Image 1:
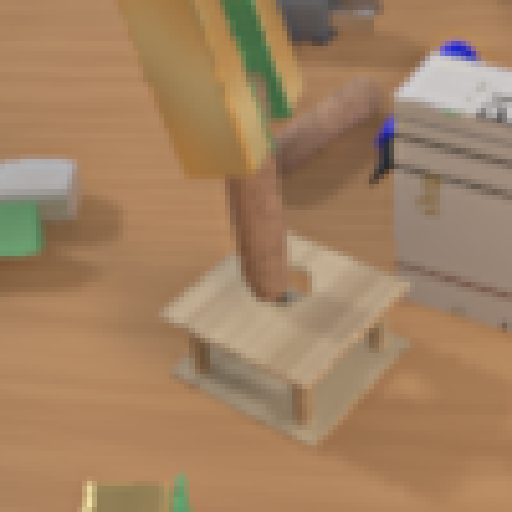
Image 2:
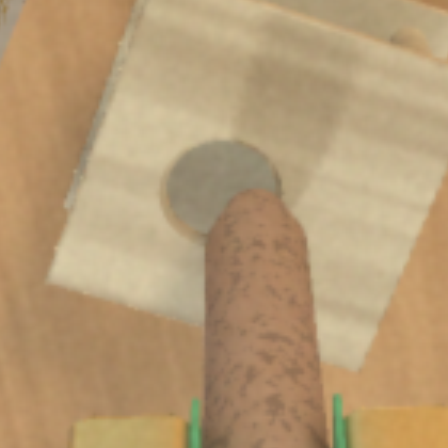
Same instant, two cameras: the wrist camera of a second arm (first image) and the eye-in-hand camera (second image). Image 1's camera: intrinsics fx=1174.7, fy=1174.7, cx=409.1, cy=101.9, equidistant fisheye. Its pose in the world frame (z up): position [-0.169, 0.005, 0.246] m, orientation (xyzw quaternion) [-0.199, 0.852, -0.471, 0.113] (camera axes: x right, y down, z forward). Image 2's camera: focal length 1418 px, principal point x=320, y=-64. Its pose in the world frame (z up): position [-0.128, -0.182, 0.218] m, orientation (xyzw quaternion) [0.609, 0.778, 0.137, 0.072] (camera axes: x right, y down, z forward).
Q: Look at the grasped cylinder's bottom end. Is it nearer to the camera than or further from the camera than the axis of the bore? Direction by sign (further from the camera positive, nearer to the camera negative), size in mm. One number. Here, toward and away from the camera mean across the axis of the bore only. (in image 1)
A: -2.7

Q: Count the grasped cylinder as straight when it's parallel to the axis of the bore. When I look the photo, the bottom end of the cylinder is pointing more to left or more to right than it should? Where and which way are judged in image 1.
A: right

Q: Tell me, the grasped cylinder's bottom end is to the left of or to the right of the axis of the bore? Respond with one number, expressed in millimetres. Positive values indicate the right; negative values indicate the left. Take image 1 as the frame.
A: -4.1

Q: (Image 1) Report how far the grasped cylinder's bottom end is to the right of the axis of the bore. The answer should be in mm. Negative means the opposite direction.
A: -4.1
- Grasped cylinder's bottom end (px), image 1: x=268, y=291
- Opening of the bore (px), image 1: x=285, y=283
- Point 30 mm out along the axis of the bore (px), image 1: x=276, y=179
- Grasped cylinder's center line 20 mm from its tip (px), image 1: x=257, y=223
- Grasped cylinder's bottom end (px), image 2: x=255, y=215
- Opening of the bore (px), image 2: x=220, y=193
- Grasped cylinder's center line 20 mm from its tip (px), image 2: x=259, y=315
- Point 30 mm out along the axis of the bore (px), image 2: x=217, y=339
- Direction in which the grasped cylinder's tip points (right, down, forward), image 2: [-0.07, -0.34, 0.94]
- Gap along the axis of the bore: 0.3 mm
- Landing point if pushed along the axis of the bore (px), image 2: x=255, y=214
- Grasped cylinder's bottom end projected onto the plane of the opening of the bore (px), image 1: x=268, y=292
